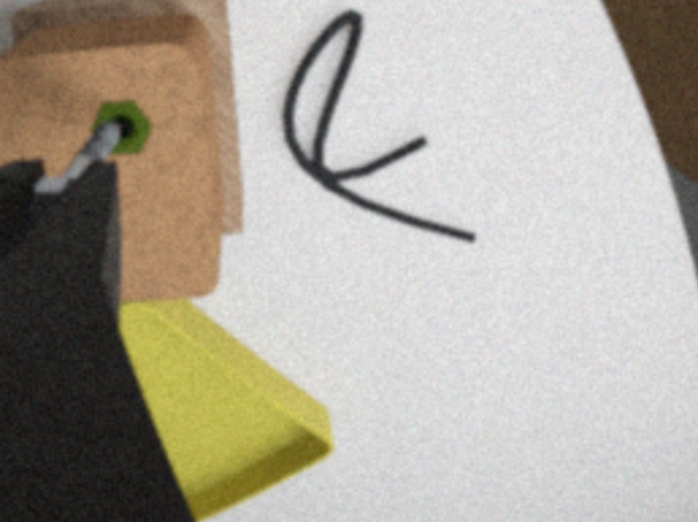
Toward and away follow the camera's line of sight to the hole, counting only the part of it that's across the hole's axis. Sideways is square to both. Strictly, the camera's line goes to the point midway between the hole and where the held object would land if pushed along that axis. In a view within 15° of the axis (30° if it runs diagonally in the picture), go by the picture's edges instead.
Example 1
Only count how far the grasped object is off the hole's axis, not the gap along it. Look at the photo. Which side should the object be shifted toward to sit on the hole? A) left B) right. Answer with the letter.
B

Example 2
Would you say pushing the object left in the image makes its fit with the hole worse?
Yes

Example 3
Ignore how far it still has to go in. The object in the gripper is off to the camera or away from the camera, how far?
To the camera, 4 mm.
